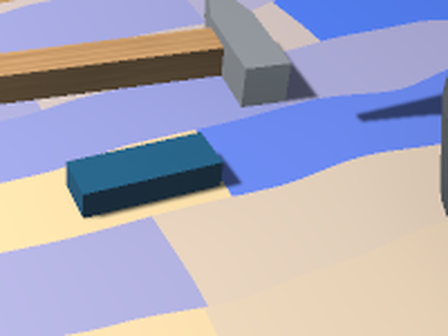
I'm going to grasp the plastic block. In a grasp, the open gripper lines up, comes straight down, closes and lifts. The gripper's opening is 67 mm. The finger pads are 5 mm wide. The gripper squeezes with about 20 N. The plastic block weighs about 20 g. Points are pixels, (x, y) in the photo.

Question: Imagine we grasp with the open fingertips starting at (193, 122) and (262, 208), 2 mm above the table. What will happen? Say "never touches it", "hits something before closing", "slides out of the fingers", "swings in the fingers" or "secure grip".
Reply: never touches it
